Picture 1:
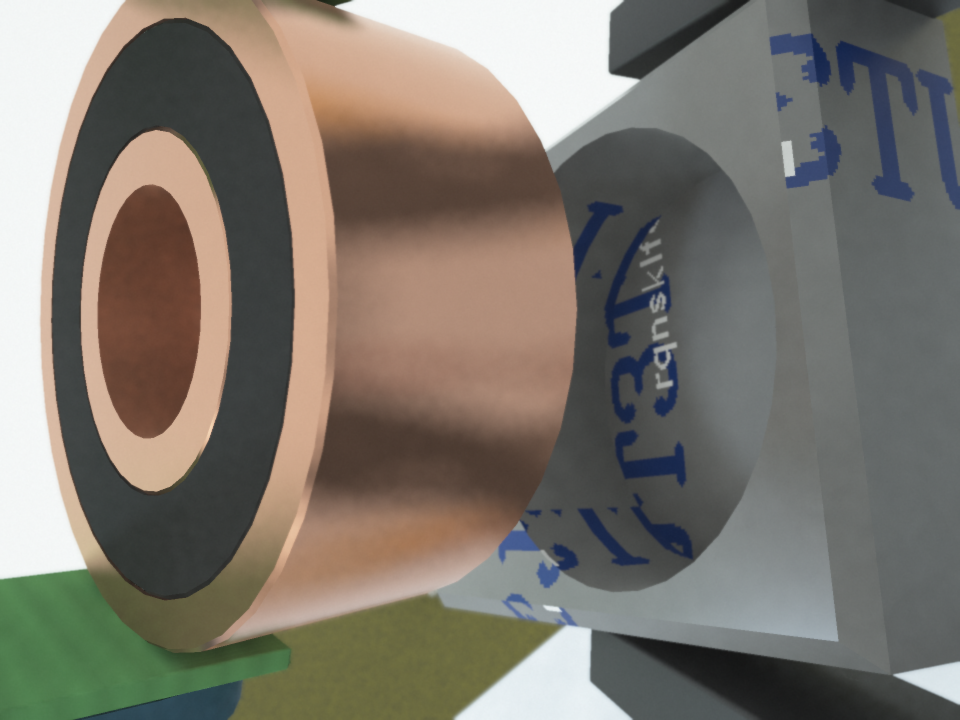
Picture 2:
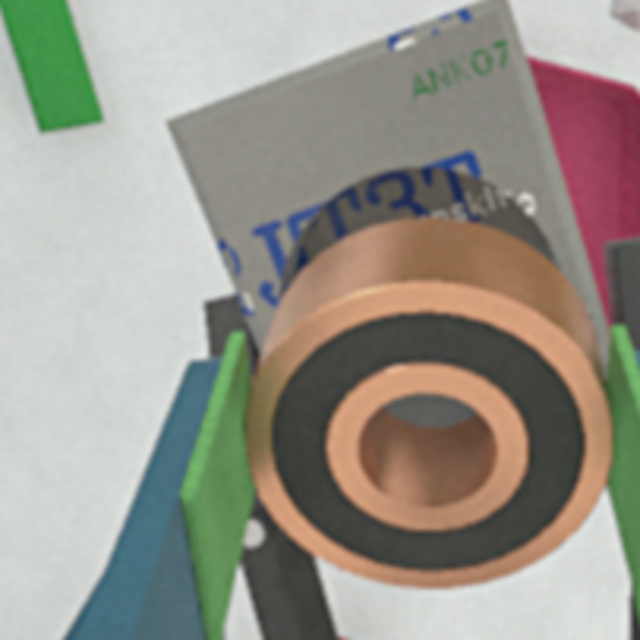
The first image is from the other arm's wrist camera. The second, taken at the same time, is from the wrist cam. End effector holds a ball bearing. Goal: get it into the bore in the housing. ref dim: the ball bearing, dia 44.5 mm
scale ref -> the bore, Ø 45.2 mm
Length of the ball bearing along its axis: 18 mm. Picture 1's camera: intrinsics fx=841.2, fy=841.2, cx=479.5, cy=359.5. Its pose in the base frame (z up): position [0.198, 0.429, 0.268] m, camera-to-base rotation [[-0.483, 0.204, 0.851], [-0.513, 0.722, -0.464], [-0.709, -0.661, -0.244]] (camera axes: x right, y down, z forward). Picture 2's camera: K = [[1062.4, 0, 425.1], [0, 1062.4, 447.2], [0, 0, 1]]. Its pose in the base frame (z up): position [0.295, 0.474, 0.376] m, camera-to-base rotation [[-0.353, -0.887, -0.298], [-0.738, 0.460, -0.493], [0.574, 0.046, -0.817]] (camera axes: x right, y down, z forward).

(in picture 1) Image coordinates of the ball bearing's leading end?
[365, 320]
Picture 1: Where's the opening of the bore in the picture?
[597, 358]
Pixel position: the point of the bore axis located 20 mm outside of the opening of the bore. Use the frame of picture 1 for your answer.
[414, 345]
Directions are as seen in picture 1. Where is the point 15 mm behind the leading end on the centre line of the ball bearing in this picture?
[190, 313]
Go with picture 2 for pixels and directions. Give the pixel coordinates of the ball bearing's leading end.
[432, 374]
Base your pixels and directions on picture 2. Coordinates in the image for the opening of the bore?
[421, 315]
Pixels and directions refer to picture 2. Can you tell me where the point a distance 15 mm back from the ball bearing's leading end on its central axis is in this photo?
[428, 437]
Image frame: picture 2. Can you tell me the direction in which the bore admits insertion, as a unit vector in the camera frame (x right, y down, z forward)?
[0.02, -0.33, 0.94]
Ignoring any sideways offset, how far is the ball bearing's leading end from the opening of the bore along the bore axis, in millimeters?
26 mm
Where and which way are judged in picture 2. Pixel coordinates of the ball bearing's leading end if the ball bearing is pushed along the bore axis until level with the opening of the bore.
[435, 331]
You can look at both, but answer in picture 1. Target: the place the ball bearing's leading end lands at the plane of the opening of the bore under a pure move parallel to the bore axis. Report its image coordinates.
[616, 341]
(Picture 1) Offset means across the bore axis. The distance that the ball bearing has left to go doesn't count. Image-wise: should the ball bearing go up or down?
Down
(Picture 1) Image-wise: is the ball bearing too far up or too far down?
Too far up
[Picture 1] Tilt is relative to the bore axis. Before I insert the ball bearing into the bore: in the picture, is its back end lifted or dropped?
Dropped
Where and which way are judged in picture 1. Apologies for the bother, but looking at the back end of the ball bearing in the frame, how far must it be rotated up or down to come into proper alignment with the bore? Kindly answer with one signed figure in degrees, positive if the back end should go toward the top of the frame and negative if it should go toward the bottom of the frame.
+2°
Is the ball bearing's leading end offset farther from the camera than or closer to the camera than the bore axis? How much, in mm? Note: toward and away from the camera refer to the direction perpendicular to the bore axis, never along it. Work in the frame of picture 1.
Closer, 3 mm
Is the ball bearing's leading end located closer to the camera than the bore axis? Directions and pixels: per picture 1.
Yes
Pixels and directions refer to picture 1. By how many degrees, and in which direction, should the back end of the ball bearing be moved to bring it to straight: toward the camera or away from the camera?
15°, away from the camera
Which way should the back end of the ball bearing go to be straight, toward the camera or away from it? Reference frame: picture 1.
Away from the camera, by 15°.
